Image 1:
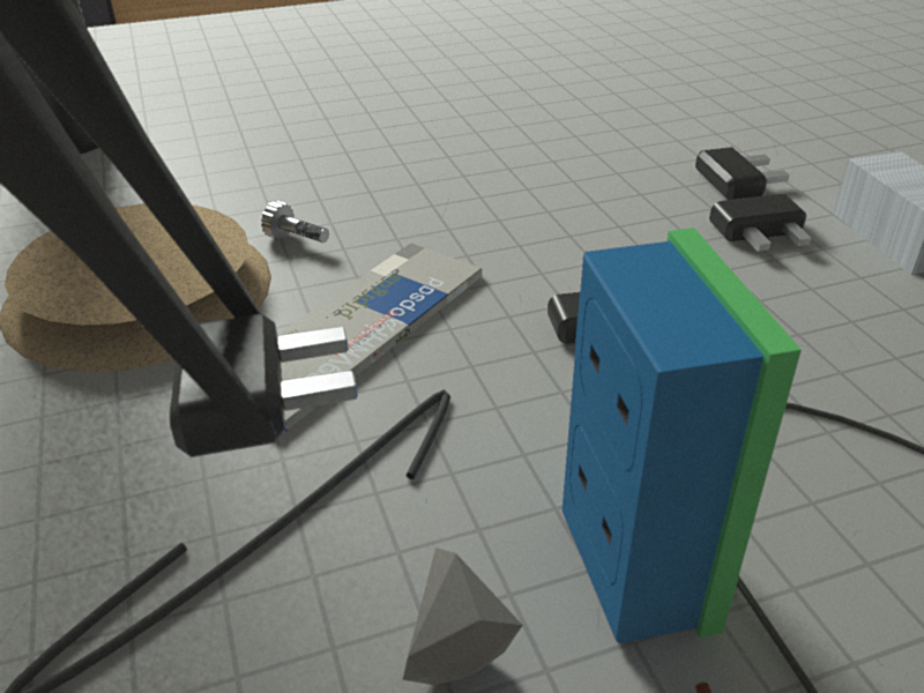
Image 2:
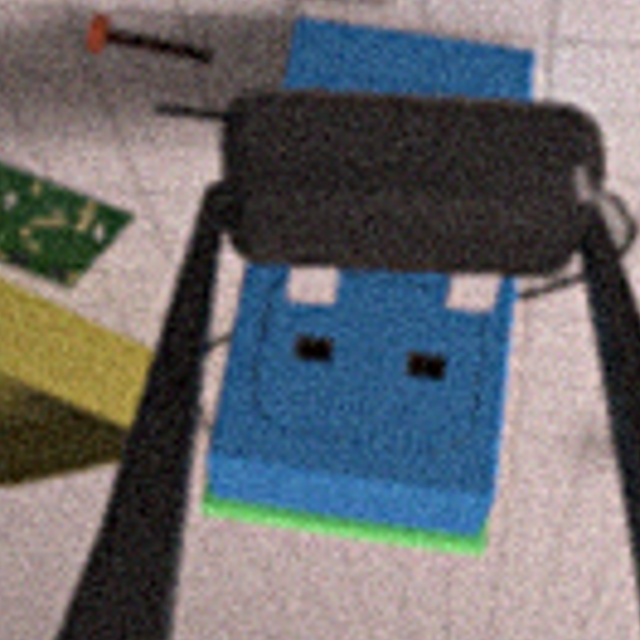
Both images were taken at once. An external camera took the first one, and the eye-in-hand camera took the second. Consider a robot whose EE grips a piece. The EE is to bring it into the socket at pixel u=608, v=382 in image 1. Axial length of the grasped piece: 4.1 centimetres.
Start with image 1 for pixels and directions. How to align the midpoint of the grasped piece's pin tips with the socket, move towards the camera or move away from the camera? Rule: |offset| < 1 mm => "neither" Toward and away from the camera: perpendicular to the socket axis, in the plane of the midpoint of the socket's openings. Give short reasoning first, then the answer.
Image 1: leading end at [351, 361], socket at [608, 382]
Image 2: leading end at [390, 294], socket at [369, 357]
Let g be the gap along the axis, d the offset away from image 1's camera, and s the offset downward in image 1
s ≈ -15.1 mm
In image 1 it looks 60.8 mm out along the axis: 0.95 g + 0.32 d + 0.01 s = 60.8
In image 2 it looks 1.6 mm across the axis (right is positive): 0.77 d - 0.64 s = 1.6
Solving: g = 67.7 mm, d = -10.5 mm
Answer: Away

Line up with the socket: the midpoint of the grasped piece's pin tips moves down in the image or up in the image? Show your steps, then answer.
Leading end at [351, 361], socket at [608, 382]
Gap along the axis ≈ 67.7 mm
Pushed straight in, it lands at [612, 324]
Its miss has a component of 57.3 px up in the image
Scale that way ≈ 3.79 px/mm
Offset = 57.3 / 3.79 = 15.1 mm
Answer: Down

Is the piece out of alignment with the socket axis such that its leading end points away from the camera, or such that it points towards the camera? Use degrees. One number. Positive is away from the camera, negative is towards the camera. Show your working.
If it were straight, the piece would be seen about 88° from end-on
It's seen about 89° from end-on
Its rear end leans 89 - 88 = 1° away from the camera, so its leading end points towards the camera
Answer: -1

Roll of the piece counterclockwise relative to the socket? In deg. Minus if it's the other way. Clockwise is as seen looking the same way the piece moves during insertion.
+6
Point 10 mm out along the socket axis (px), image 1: [572, 388]
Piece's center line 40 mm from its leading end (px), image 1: [184, 387]
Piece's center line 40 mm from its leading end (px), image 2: [416, 137]
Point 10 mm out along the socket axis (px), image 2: [372, 337]
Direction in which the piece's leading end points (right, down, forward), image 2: [-0.03, 0.57, 0.82]
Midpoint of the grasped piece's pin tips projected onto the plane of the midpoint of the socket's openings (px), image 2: [364, 447]
